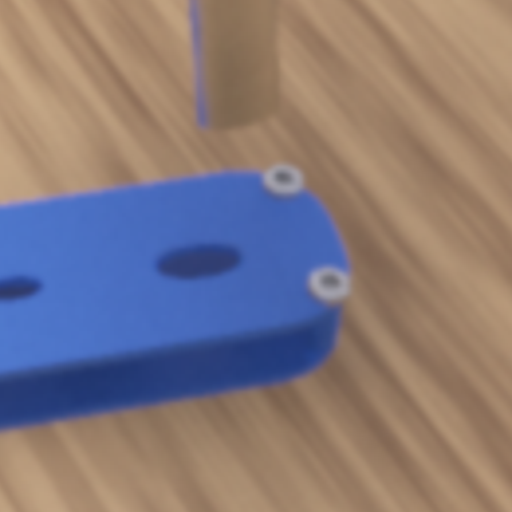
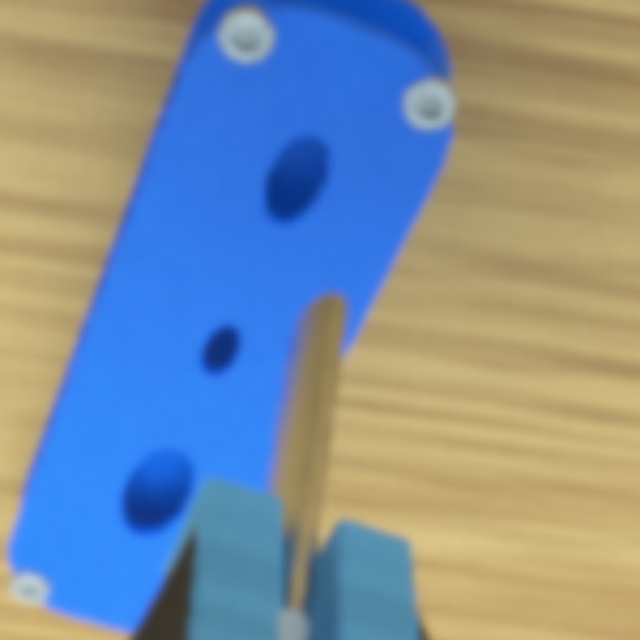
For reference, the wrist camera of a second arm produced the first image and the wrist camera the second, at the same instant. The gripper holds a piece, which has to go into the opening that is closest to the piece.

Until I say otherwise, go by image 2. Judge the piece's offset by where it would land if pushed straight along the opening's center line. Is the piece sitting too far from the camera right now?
No

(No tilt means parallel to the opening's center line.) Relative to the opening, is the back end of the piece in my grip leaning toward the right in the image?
No

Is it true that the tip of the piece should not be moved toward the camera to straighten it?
Yes

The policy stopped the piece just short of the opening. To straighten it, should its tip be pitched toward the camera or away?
Its tip should be pitched away from the camera.

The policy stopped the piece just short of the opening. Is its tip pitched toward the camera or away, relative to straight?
Its tip is pitched toward the camera.

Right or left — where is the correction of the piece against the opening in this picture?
Left
